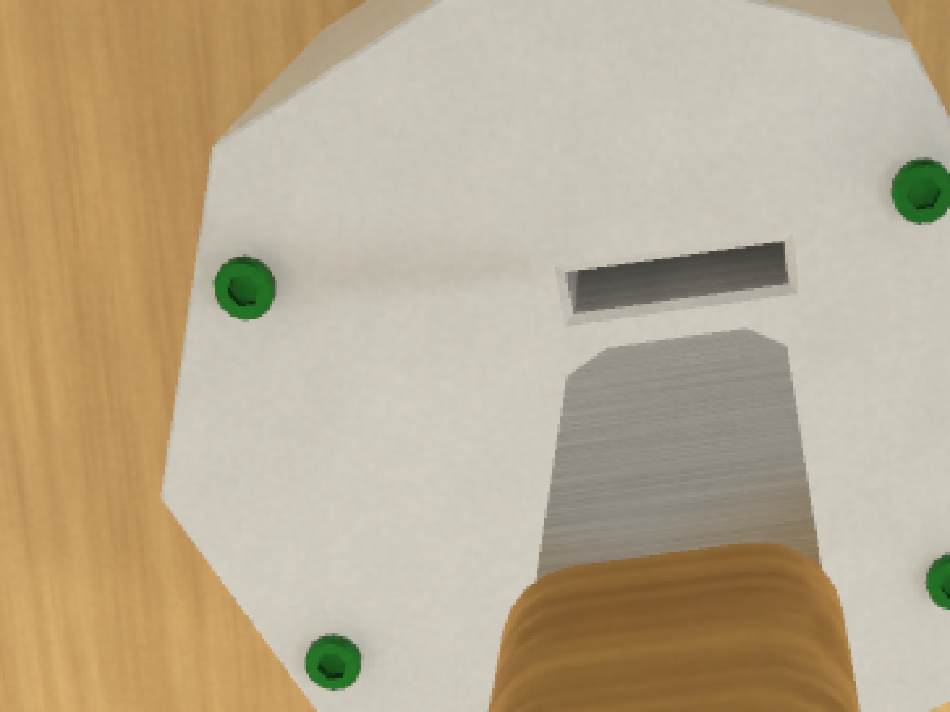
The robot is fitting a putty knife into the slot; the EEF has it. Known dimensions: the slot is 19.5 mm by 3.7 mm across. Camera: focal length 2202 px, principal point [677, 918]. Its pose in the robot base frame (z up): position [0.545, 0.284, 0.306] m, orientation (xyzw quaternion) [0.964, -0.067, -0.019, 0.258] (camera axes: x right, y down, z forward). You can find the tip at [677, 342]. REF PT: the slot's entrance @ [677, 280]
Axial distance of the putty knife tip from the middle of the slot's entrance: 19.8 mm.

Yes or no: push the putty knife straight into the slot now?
Yes. It's lined up and straight, so push it straight in.

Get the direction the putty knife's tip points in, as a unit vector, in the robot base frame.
[0.00, 0.00, -1.00]

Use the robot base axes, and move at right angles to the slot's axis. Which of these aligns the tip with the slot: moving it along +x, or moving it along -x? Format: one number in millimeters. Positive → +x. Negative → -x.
0.0

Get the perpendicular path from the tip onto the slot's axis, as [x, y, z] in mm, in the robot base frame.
[0.0, 0.1, 0.0]
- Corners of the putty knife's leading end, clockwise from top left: [607, 347], [746, 328], [747, 337], [609, 356]
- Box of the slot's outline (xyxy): [565, 243, 789, 316]
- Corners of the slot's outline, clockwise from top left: [565, 274], [784, 243], [789, 285], [572, 316]
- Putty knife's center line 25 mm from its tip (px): [677, 438]
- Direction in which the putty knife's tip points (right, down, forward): [0.00, -0.50, 0.87]
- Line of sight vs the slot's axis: 14 degrees
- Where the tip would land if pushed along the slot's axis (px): [678, 281]
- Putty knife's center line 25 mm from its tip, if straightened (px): [676, 438]
